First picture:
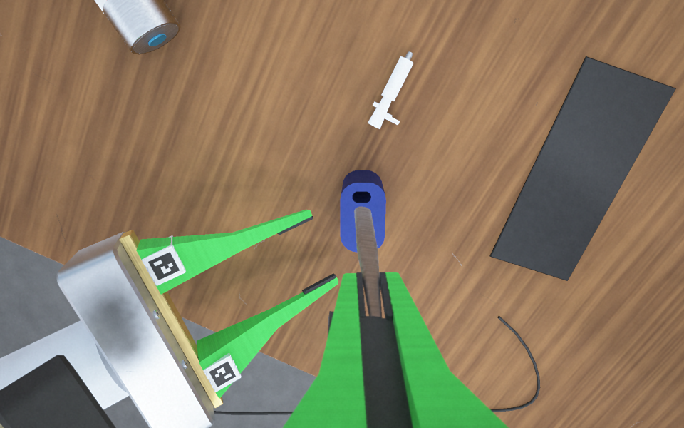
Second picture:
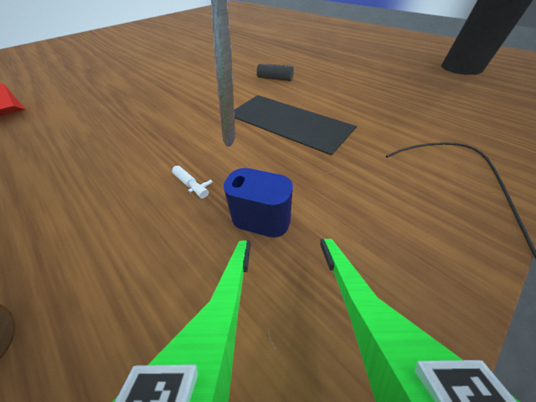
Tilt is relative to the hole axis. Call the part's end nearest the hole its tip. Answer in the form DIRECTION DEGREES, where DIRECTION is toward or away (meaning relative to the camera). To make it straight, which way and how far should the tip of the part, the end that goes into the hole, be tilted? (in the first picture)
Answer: away 5

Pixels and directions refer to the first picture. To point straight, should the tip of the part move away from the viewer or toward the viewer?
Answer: away

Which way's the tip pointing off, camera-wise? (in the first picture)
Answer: Toward the camera.

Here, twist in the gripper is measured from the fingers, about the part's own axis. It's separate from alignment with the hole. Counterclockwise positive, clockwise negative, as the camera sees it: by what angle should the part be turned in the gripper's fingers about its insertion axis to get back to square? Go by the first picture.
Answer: 11°

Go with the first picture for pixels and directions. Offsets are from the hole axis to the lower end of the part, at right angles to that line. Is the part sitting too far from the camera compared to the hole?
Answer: No

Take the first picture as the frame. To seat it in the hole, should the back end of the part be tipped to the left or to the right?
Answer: left

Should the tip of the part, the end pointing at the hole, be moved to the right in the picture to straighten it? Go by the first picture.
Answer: Yes

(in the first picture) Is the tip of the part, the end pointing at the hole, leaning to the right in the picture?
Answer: No

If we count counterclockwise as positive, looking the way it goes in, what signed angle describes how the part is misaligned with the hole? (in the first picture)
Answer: -9°

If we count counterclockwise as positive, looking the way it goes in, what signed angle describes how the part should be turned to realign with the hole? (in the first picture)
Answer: 9°
